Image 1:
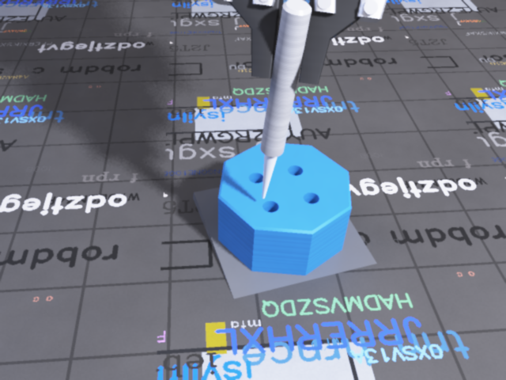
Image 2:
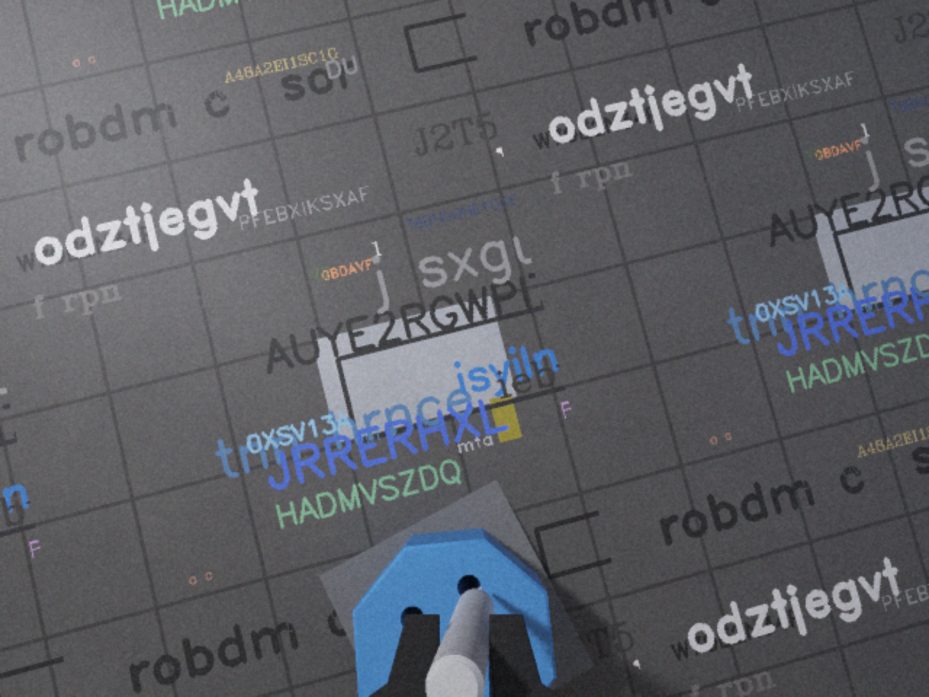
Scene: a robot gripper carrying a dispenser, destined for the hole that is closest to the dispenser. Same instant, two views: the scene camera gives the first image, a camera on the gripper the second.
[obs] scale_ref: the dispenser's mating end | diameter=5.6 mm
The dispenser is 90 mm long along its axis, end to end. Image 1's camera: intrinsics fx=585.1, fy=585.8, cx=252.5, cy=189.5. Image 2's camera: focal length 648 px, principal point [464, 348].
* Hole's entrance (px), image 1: [270, 206]
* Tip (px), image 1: [263, 197]
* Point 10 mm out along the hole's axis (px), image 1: [272, 189]
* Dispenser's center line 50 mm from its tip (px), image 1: [279, 104]
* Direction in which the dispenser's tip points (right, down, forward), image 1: [-0.11, 0.69, 0.72]
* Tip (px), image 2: [480, 588]
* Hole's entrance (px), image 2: [468, 586]
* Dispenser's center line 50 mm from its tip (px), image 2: [470, 628]
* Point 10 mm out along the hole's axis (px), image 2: [469, 594]
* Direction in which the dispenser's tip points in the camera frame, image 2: [0.07, 0.19, 0.98]
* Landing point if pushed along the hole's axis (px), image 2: [480, 585]
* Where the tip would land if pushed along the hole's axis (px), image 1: [262, 206]
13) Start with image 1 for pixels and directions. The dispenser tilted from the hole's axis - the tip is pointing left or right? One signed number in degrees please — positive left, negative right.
4
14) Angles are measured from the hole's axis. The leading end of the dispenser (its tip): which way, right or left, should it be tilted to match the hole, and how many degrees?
Right, 4°
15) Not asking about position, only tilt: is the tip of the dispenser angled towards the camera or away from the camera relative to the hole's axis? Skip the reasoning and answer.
Away
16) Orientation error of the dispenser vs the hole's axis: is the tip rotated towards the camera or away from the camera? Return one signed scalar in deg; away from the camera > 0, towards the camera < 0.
2
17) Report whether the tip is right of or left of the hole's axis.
Left
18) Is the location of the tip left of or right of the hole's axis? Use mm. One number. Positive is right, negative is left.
-3.5
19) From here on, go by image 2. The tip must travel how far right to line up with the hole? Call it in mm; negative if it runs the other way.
-3.5
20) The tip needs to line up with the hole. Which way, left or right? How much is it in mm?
Left, 3.5 mm
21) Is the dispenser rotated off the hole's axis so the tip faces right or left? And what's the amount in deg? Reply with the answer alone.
Right, 4°
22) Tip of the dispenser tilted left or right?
Right
